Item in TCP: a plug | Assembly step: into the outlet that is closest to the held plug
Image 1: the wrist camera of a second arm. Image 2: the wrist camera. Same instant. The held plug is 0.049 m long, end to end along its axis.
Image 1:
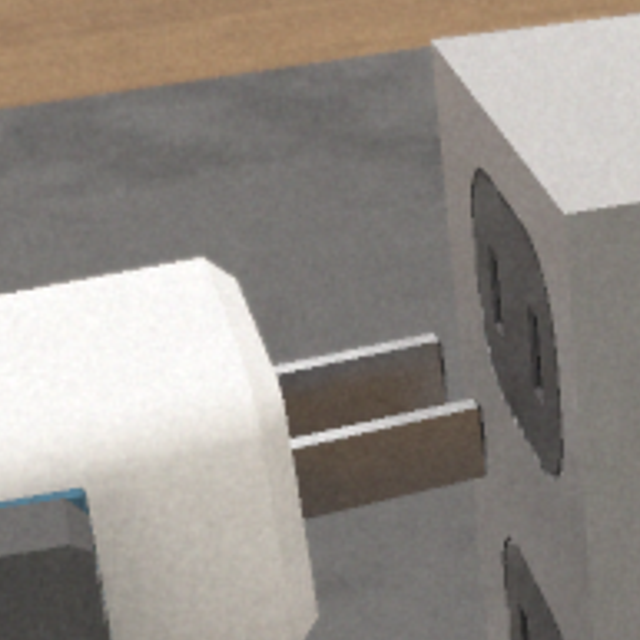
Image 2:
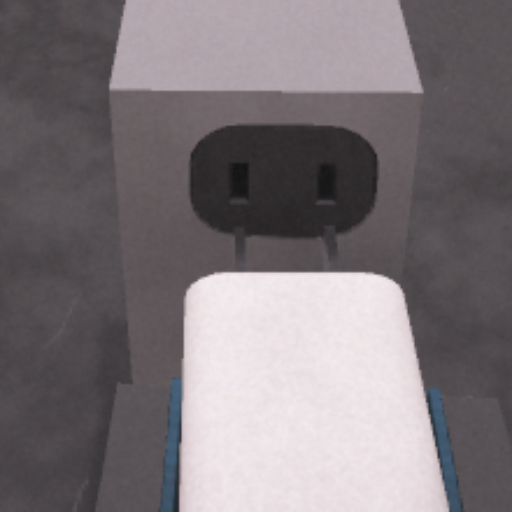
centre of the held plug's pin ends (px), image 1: (463, 401)
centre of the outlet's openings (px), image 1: (514, 321)
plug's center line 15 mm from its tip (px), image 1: (275, 443)
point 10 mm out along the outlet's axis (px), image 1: (390, 343)
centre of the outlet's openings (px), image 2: (282, 183)
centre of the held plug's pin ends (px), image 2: (283, 240)
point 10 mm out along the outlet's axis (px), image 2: (285, 235)
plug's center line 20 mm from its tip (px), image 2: (293, 361)
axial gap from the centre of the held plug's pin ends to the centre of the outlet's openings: 5 mm
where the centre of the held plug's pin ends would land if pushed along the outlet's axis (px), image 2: (282, 216)
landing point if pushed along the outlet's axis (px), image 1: (520, 390)

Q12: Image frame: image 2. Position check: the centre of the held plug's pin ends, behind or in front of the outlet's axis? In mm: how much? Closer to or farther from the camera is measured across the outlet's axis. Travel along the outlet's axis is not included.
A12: behind, 6 mm

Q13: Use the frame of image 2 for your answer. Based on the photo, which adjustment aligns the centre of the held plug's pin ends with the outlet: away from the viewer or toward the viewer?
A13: toward

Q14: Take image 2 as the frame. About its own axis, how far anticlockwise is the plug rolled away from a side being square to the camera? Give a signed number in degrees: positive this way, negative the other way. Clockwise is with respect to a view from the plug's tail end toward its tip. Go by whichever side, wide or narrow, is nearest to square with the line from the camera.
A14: -4.8

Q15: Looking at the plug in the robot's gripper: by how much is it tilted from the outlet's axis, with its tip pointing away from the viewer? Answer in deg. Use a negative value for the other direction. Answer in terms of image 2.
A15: -1.2

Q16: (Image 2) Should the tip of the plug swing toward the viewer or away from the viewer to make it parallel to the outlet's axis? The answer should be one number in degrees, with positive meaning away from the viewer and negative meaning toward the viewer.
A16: 1.2

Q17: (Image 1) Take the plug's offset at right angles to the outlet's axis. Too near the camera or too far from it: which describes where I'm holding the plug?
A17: Too far from it.

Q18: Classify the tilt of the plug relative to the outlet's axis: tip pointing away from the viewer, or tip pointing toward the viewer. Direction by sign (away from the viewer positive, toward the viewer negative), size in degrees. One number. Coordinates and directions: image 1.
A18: 0.8

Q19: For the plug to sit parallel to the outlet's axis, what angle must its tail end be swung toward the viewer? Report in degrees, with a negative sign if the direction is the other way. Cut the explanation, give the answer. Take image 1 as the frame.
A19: -0.8

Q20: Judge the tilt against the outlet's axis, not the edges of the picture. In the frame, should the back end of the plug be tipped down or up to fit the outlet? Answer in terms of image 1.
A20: up
